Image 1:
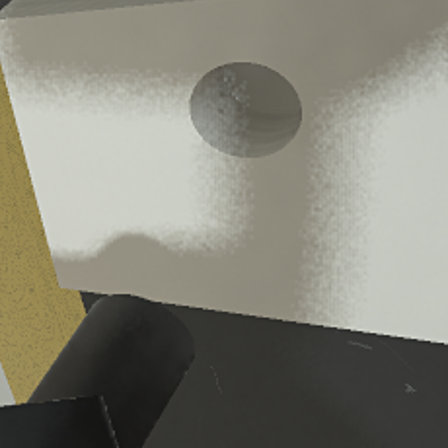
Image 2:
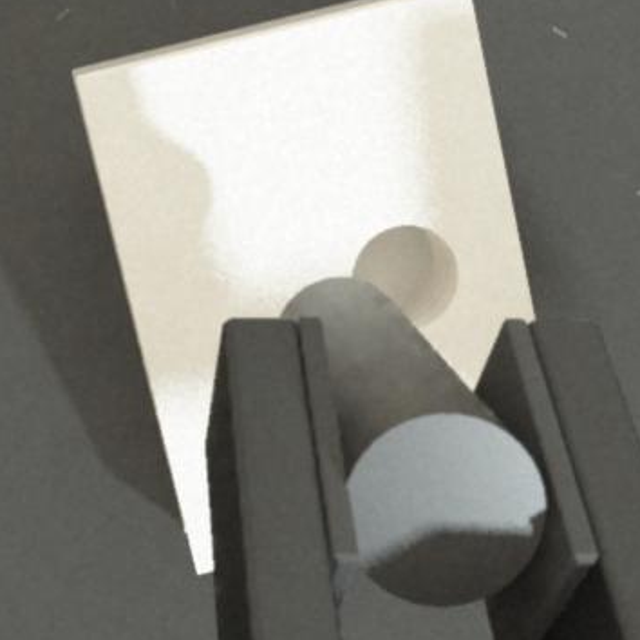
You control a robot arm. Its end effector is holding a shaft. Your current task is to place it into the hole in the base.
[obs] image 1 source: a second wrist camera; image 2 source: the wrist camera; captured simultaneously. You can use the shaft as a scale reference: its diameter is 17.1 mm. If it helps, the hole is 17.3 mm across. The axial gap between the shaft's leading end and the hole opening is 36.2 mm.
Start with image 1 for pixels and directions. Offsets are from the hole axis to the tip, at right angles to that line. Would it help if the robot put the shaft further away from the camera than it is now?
No
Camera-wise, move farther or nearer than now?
Nearer
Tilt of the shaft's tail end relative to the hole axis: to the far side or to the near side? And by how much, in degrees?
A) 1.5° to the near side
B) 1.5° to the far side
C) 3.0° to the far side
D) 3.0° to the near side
C
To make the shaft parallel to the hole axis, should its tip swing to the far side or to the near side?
Far side
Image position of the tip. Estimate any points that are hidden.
(140, 335)
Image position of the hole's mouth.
(243, 111)
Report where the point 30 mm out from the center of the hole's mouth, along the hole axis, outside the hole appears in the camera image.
(166, 218)
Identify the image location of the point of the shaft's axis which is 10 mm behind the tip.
(111, 379)
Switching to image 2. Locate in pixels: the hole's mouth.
(405, 278)
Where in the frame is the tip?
(339, 341)
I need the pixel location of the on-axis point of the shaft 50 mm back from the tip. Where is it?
(431, 491)
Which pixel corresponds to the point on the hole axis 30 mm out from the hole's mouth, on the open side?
(465, 324)
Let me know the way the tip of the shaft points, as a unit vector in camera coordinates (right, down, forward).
[0.02, -0.13, 0.99]
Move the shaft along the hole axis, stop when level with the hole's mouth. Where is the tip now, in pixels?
(290, 281)
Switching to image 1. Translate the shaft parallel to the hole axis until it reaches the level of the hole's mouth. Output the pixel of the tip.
(228, 203)
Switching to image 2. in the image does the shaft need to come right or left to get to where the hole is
right
